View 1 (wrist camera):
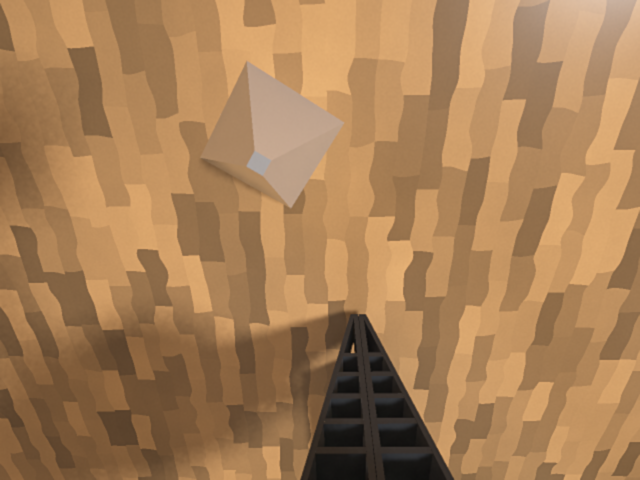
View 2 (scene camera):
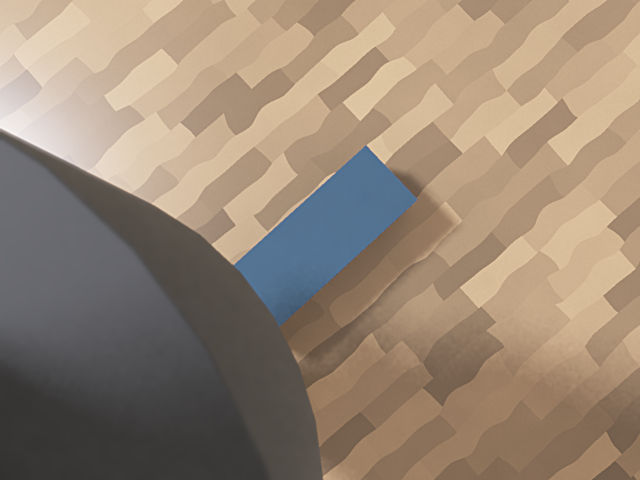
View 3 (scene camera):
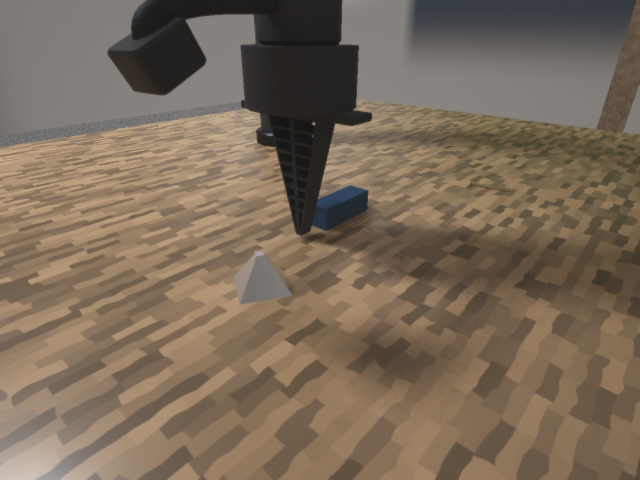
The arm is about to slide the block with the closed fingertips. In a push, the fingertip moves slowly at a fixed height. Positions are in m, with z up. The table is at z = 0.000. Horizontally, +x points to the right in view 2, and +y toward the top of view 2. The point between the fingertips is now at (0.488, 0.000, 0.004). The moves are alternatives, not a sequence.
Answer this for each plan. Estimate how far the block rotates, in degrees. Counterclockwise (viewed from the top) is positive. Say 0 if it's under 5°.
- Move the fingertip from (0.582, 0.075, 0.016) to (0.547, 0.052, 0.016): 0
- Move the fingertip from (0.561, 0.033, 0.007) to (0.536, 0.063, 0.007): 42
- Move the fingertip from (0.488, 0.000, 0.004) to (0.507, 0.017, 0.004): 0
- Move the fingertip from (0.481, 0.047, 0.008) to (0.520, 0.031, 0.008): 24
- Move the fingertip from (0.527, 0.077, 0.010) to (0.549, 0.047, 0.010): -37
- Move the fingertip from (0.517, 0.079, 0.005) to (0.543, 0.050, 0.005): -31
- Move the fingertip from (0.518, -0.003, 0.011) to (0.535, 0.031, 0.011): 0
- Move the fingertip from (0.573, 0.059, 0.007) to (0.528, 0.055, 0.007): 22
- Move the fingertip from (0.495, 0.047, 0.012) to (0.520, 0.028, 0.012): 28
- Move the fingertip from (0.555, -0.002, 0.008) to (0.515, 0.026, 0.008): -25
